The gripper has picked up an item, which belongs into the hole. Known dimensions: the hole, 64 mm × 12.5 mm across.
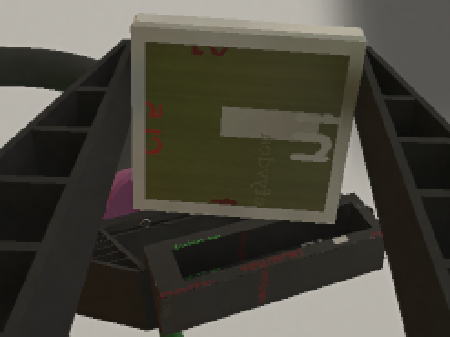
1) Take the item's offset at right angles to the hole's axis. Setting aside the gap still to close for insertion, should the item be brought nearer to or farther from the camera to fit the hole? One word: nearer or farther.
farther
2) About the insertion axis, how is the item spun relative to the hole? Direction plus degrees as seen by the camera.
CW 24°
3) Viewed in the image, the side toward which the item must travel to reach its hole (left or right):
Right
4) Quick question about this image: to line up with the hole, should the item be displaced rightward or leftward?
It should be displaced rightward.
